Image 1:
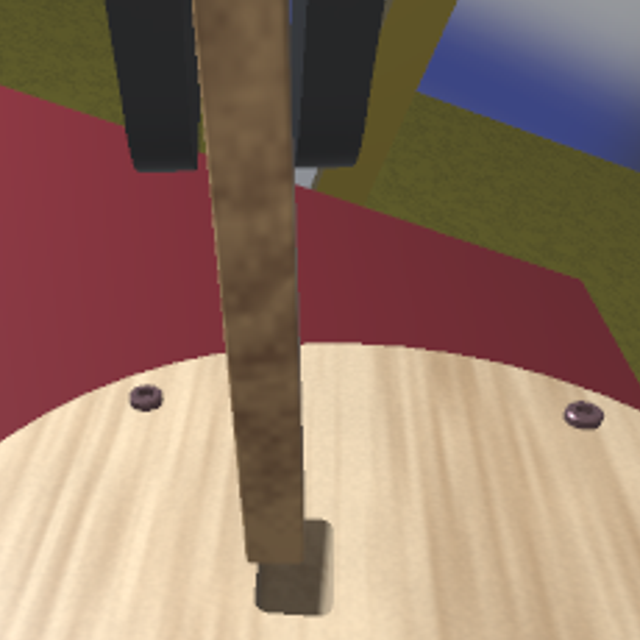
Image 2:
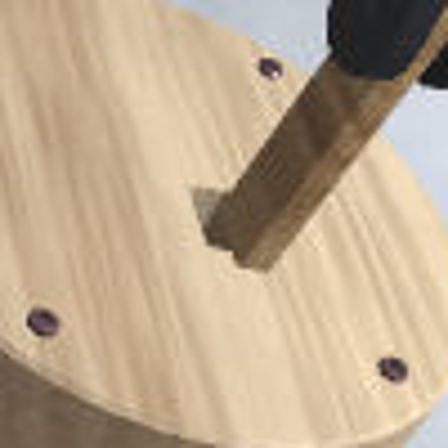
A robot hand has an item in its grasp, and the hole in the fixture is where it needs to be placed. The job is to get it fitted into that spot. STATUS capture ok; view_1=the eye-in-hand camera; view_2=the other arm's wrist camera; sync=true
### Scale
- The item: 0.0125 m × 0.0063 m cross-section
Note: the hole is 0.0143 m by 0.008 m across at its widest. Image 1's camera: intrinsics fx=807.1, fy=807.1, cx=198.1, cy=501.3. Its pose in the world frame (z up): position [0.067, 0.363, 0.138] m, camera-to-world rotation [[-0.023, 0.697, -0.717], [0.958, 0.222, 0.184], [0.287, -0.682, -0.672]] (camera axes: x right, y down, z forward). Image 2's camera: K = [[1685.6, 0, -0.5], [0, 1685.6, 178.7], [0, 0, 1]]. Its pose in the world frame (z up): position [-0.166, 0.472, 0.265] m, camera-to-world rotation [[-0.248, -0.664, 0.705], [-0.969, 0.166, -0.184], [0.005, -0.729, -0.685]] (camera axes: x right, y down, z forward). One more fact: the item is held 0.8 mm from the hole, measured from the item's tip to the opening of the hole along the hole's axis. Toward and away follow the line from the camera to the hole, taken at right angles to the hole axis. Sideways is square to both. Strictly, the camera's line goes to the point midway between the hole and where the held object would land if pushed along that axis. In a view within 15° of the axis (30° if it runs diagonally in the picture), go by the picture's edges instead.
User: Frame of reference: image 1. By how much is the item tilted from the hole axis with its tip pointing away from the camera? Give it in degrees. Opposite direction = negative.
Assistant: -2
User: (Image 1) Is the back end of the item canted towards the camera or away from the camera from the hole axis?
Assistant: Away
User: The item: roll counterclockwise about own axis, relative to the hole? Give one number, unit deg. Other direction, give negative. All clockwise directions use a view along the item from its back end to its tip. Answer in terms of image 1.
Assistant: +2
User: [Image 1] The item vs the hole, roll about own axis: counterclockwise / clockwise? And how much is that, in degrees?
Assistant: 2° counterclockwise
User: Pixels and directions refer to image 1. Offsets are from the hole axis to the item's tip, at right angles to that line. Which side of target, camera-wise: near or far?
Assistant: Far.
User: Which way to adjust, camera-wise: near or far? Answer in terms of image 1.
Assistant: Near.
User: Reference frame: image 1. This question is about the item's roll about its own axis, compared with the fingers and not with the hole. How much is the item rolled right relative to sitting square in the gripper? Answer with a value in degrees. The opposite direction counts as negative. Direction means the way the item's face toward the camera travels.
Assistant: -3
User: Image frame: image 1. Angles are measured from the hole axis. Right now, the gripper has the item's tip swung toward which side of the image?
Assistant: Right
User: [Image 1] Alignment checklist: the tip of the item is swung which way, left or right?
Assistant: right
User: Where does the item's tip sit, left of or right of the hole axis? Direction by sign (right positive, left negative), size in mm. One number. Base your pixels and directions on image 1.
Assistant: -2
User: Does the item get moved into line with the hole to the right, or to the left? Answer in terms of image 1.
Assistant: right
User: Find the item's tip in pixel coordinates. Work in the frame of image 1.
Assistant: (276, 523)
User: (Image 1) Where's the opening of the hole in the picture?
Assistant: (295, 563)
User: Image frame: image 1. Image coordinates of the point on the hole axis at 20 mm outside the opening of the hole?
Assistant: (304, 410)
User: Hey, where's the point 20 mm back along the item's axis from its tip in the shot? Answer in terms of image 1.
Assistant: (266, 367)
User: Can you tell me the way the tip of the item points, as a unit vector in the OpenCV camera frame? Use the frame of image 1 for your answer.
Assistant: [0.11, 0.77, 0.63]
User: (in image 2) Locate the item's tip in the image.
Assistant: (243, 240)
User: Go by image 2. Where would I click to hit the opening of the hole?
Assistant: (219, 219)
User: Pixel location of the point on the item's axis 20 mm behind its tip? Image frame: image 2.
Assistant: (308, 151)
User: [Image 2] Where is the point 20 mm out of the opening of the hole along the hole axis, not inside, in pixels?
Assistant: (274, 125)
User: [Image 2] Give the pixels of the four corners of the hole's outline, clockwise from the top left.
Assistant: (187, 184), (231, 192), (253, 254), (207, 247)
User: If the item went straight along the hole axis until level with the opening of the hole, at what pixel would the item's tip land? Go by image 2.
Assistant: (240, 243)
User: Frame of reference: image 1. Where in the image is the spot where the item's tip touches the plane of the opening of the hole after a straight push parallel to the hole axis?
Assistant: (276, 529)
